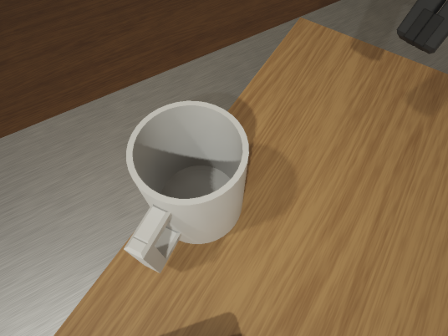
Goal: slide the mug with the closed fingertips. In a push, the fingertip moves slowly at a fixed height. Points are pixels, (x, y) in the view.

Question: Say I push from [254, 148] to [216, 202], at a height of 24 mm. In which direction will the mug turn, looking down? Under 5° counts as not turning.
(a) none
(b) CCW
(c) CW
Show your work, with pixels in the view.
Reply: In the view, it goes mostly down.
The center of mass is at [191, 190]. Projected to the push's height, it's at [192, 196].
The push's line passes right of the center of mass.
Pushing down, right of the center of mass, turns it clockwise.
Answer: c
